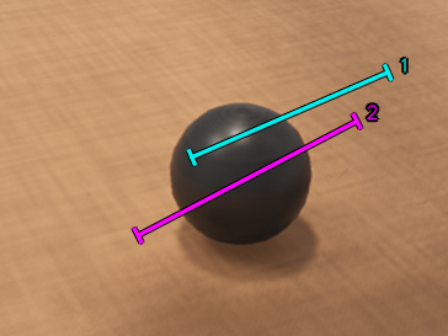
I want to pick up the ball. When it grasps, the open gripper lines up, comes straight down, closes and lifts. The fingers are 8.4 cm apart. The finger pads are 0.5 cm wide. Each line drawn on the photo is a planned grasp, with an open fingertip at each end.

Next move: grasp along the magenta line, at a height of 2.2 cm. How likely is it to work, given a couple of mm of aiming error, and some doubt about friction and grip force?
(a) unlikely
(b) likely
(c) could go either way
b
